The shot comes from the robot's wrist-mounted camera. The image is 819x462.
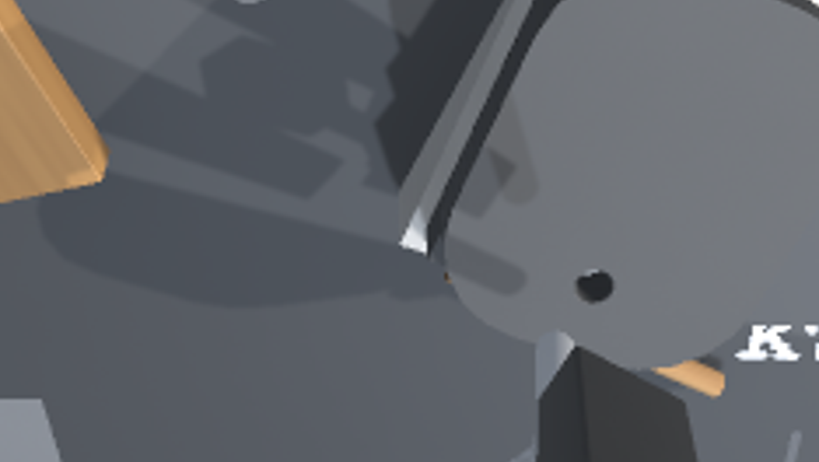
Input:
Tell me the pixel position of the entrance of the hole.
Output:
(594, 287)
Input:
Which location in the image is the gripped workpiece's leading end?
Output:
(555, 346)
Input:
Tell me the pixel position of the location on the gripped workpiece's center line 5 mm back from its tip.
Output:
(555, 364)
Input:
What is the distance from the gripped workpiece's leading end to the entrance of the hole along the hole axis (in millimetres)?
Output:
13.4
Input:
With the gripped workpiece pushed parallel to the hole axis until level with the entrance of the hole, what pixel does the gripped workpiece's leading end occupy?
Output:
(545, 290)
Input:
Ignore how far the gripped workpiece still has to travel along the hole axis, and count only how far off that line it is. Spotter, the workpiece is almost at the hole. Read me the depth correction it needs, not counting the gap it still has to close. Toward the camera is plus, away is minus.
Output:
-1.1 mm
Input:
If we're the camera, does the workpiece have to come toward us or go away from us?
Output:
away from us
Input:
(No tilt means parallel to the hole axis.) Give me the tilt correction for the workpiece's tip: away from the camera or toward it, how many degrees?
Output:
Toward the camera, 9°
